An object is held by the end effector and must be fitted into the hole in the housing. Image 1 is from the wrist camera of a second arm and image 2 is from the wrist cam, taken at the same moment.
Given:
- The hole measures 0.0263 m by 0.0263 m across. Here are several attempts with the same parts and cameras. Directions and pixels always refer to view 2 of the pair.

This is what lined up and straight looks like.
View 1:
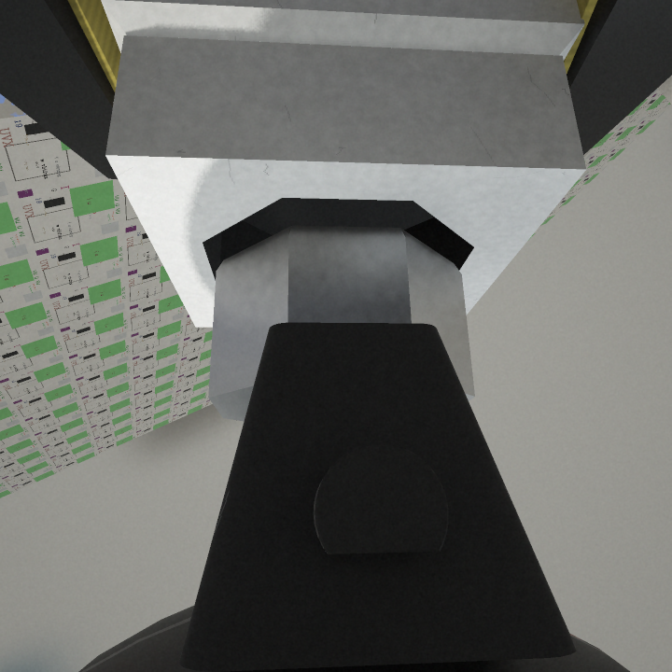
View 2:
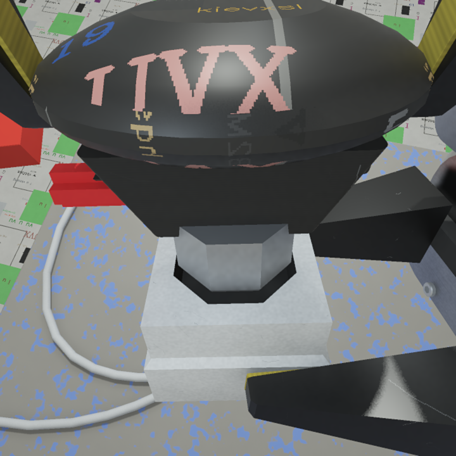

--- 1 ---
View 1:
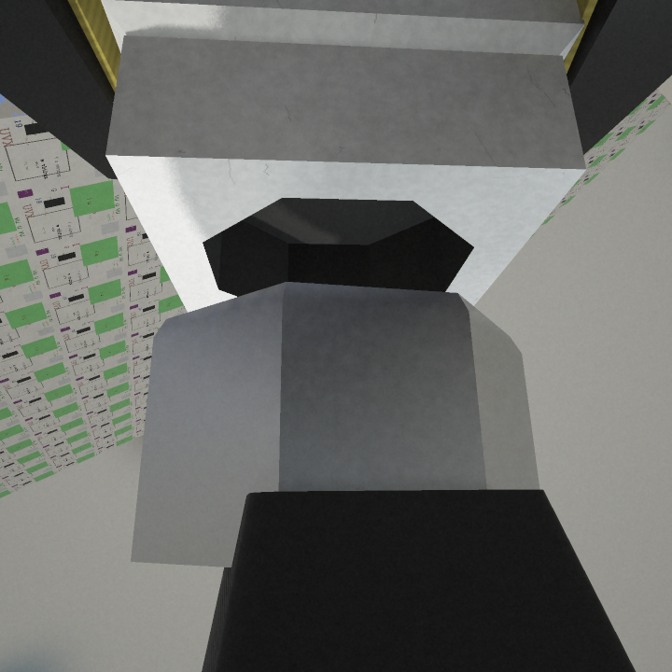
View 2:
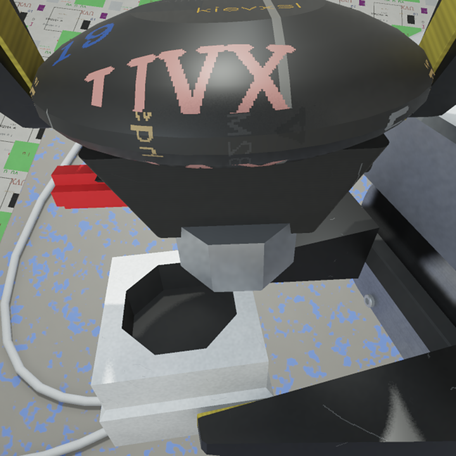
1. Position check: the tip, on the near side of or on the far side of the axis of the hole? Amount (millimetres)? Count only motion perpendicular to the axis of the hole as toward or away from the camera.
Far side, 1.5 mm
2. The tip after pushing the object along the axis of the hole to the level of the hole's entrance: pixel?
(237, 290)
